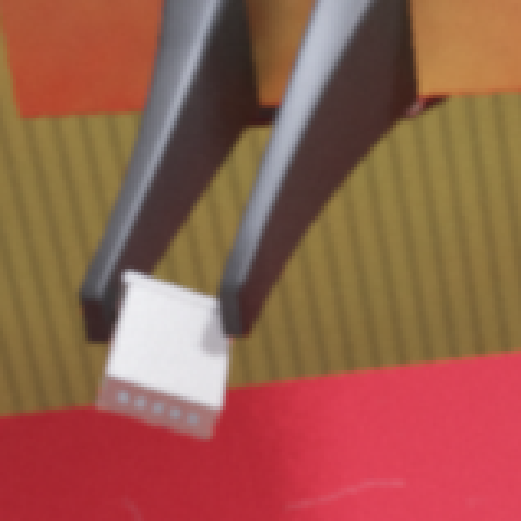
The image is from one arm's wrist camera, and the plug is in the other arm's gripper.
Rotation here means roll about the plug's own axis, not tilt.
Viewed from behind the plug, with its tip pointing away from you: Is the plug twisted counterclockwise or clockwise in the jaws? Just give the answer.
Counterclockwise

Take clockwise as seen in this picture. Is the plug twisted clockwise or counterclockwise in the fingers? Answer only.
Clockwise

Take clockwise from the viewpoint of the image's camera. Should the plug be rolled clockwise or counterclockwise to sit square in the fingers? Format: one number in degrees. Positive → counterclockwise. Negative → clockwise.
+26

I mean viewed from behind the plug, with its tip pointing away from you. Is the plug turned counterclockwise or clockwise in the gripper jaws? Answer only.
Counterclockwise
